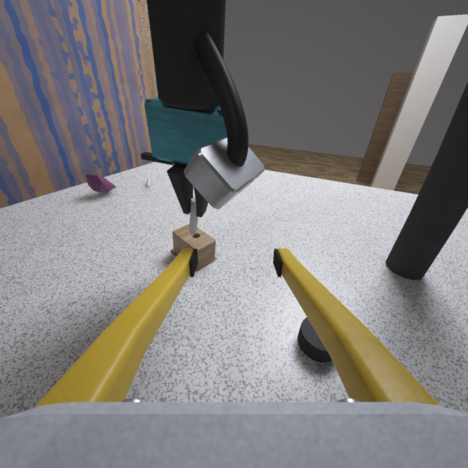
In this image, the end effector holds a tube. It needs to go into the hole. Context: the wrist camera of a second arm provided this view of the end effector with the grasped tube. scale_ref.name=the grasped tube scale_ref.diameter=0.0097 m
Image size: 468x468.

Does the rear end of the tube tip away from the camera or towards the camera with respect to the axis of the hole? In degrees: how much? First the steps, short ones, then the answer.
If it were straight, the tube would be seen about 54° from end-on
It's seen about 49° from end-on
Its rear end leans 54 - 49 = 5° towards the camera, so its tip points away from the camera
Final answer: 5° towards
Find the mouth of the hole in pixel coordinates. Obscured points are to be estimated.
(196, 235)
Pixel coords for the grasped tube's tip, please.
(192, 235)
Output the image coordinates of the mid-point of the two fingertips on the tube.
(195, 212)
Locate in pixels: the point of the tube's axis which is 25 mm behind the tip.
(193, 220)
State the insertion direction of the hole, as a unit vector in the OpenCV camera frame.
[-0.10, 0.81, 0.57]
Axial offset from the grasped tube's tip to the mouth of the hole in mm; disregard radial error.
8.1 mm
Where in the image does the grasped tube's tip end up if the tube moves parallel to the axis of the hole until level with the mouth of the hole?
(192, 240)
